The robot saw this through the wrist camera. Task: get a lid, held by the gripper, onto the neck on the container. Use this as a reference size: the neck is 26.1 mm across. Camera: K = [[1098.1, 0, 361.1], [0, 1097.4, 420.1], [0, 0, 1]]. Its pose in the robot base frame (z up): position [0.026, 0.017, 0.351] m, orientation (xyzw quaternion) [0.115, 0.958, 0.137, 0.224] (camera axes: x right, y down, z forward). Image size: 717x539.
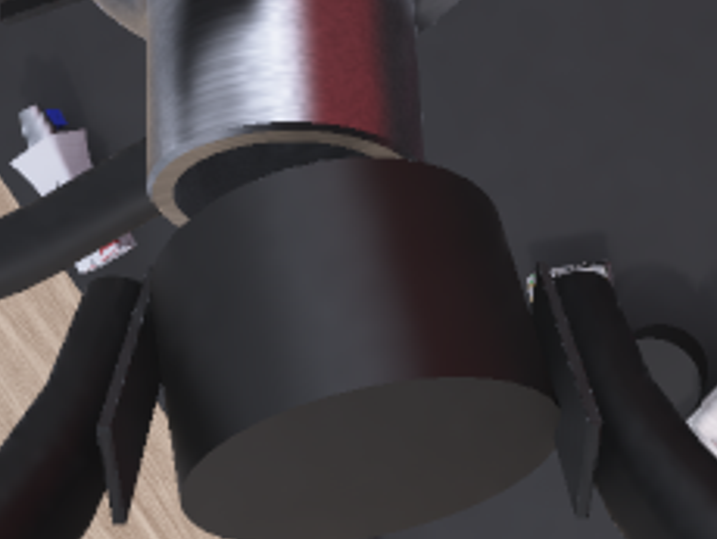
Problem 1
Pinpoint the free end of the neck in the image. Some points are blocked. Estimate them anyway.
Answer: [288, 196]
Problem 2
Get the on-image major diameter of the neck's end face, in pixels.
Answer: 267
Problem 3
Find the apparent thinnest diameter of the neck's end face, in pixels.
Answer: 118
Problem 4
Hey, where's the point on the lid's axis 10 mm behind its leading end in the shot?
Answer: [350, 369]
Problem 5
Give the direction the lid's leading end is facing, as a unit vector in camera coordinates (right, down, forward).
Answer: [-0.20, -0.89, 0.42]
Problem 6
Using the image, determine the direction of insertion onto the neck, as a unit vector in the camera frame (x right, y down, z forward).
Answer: [-0.05, -0.97, 0.24]
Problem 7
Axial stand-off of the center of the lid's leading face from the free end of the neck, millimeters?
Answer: 9.0 mm
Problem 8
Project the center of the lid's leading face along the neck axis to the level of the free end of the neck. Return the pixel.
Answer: [324, 180]
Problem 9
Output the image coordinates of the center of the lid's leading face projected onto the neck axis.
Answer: [291, 286]
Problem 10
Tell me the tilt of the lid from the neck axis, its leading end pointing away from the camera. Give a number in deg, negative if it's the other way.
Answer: 12
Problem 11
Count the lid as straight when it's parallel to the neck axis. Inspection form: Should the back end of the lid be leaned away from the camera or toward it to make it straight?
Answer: The back end should be leaned 12° away from the camera.
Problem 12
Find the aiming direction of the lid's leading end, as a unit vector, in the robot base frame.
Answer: [0.23, -0.80, -0.56]
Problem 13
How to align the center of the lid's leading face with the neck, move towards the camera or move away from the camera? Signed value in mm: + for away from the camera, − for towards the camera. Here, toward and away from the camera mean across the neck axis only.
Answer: 3.1
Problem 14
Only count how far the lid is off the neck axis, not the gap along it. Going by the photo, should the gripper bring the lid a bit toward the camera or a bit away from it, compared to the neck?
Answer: A bit away from the camera, 3.1 mm.
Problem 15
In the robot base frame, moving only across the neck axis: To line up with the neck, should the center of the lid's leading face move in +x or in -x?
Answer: +x
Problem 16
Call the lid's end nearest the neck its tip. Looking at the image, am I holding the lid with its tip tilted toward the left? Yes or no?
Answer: Yes
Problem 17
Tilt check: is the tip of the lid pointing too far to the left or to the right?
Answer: left
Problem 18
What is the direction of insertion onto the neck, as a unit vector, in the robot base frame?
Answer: [0.00, -0.87, -0.49]
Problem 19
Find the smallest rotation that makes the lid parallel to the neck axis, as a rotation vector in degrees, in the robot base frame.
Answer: [-6, 6, -11]
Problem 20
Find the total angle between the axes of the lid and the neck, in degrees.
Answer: 14
